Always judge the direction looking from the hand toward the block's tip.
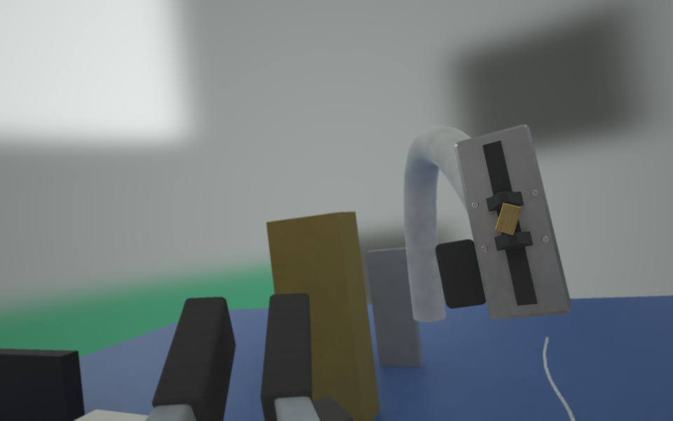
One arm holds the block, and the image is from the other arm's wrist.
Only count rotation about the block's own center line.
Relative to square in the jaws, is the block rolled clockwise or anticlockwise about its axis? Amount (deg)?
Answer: 27.4 degrees anticlockwise
